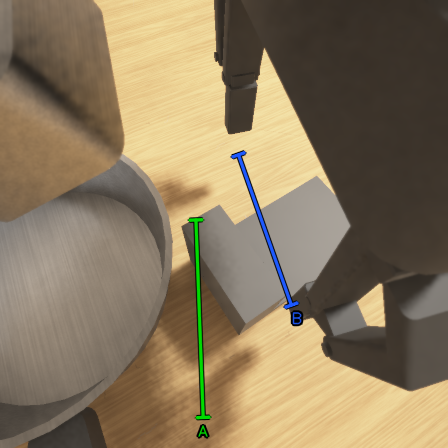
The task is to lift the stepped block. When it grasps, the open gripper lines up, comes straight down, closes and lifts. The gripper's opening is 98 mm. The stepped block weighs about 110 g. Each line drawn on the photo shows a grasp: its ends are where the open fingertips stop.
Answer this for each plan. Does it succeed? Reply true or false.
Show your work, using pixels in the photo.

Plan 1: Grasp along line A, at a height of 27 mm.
Open fingertips: (195, 219) and (203, 417)
Way in: clear.
The fingers overlap it by 25 mm from their tips.
They meet a corner or a slope.
That's too steep for friction to hold.
Answer: false
